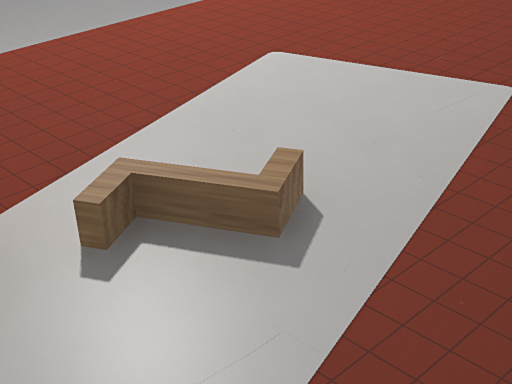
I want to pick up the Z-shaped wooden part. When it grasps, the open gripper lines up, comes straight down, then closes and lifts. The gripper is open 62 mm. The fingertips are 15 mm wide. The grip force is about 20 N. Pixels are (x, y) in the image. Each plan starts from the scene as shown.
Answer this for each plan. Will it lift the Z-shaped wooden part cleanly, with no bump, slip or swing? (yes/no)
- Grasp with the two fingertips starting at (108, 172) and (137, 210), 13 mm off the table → yes
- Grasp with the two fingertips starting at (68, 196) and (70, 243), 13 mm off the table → no
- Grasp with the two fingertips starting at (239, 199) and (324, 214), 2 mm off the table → yes
